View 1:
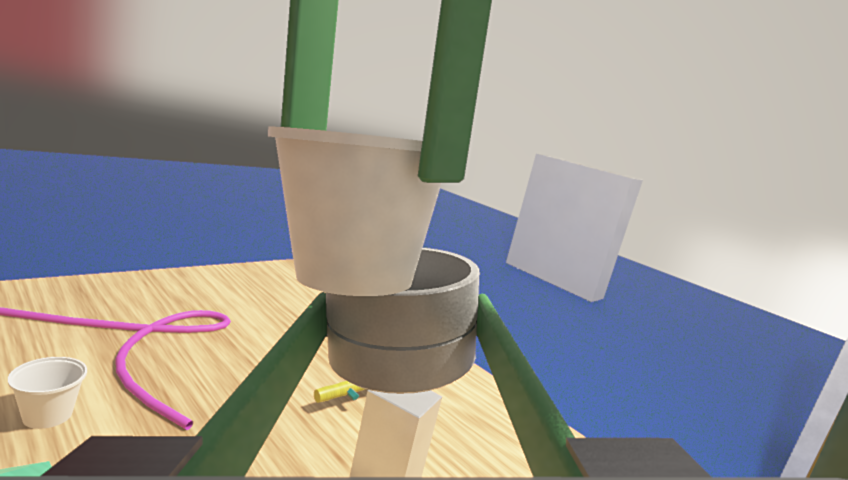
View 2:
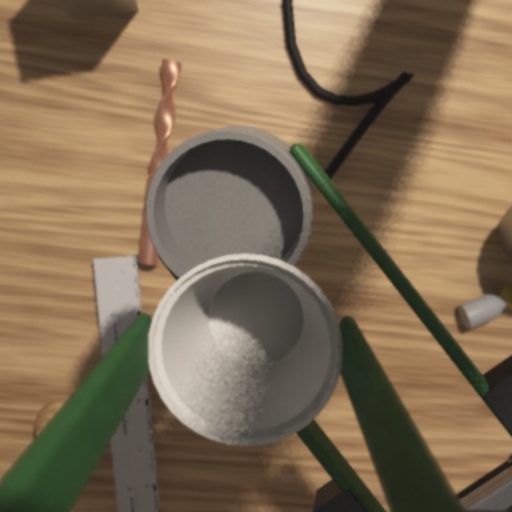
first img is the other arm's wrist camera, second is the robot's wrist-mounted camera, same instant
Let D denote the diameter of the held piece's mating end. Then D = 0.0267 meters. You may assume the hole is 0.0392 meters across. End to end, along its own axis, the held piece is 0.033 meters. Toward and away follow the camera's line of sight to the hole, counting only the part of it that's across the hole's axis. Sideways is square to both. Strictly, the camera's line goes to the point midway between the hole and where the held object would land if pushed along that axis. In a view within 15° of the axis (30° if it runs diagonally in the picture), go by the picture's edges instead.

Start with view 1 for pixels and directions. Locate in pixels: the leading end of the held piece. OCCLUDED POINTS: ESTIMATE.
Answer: (354, 278)
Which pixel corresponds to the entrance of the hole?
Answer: (402, 266)
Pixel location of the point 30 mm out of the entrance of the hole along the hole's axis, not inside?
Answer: (403, 161)
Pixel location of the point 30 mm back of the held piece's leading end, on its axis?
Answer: (364, 149)
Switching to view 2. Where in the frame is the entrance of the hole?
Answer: (228, 215)
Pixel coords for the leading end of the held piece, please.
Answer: (256, 318)
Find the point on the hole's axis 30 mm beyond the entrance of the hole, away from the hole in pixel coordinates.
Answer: (210, 239)
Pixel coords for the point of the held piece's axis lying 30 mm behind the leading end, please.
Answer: (246, 348)
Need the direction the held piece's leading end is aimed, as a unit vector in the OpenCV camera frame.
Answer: [0.03, -0.11, 0.99]
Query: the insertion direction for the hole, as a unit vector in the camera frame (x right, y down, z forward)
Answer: [0.05, -0.22, 0.97]
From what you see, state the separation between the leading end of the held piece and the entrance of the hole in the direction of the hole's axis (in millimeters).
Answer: 5 mm
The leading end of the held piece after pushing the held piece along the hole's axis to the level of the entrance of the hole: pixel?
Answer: (257, 312)
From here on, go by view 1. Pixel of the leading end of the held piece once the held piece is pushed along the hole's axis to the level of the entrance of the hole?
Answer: (355, 298)
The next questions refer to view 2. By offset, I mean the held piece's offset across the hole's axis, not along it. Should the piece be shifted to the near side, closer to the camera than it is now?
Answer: Yes
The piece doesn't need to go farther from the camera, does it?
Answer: No, it doesn't.
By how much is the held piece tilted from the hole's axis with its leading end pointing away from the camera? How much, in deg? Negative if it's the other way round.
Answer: 6
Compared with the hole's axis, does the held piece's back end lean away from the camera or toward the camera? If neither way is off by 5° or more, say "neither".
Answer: Toward
